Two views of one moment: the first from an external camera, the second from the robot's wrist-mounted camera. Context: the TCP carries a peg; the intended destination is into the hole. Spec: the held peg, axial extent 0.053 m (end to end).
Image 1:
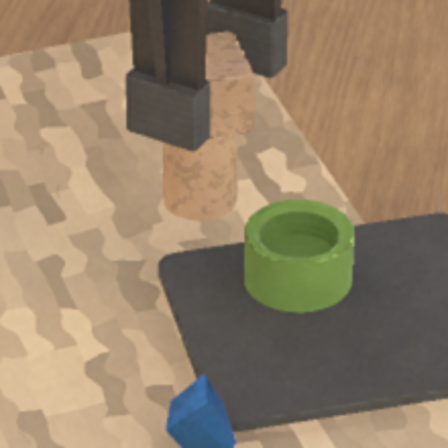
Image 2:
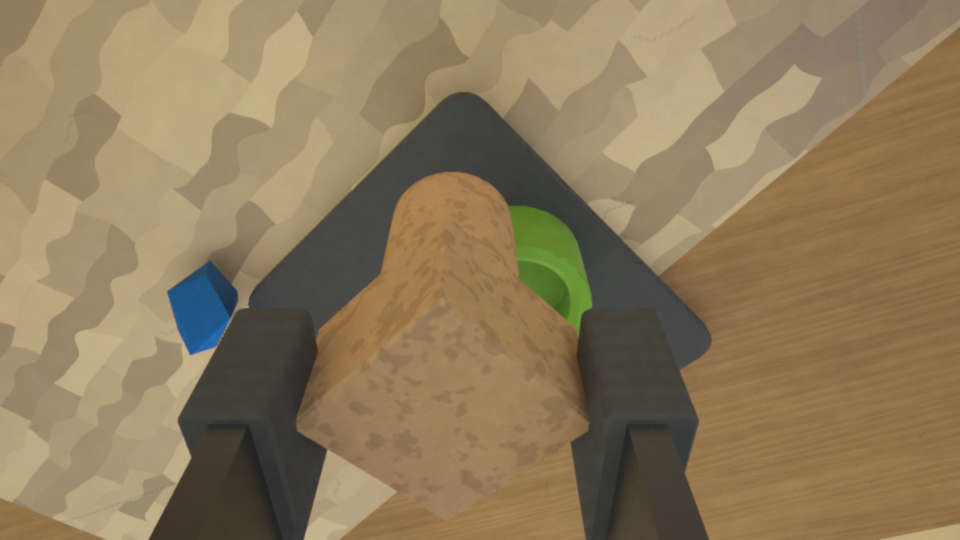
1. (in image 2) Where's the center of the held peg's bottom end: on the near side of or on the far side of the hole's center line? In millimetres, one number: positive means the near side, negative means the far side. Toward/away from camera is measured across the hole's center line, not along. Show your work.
Image 2: leading end at (452,227), hole at (517,310)
Image 1: leading end at (200,199), hole at (299,230)
Let g be the gap along the axis, d the offset away from image 2's camera, and s the offset to the right in image 2
s ≈ -13.9 mm
In image 2 it looks -17.6 mm out along the axis: 0.6 g + 0.79 d + 0.06 s = -17.6
In image 1 it looks 9.1 mm out along the axis: 0.81 g - 0.26 d + 0.53 s = 9.1
Solving: g = 10.9 mm, d = -29.5 mm
Answer: 29.5

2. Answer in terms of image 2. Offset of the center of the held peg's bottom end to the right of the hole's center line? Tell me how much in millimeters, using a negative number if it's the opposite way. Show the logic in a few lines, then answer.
Leading end at (452,227), hole at (517,310)
Gap along the axis ≈ 10.9 mm
Pushed straight in, it lands at (454,202)
Its miss has a component of 60.7 px left
Scale that way ≈ 4.37 px/mm
Offset = 60.7 / 4.37 = 13.9 mm
Answer: -13.9

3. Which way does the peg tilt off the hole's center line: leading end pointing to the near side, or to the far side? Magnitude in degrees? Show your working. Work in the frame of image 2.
If it were straight, the peg would be seen about 29° from end-on
It's seen about 29° from end-on
Its back end leans 29 - 29 = 0°
Answer: 0°
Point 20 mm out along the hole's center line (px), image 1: (301,180)
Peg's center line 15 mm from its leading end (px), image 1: (199,161)
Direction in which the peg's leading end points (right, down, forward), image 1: [0.06, 0.78, 0.62]
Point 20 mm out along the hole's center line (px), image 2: (522,366)
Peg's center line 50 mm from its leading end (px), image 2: (445,408)
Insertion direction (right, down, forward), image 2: [0.00, -0.55, 0.84]
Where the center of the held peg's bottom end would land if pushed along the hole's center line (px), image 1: (200,226)

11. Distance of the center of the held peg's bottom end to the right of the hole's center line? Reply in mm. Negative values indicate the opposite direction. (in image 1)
-32.5
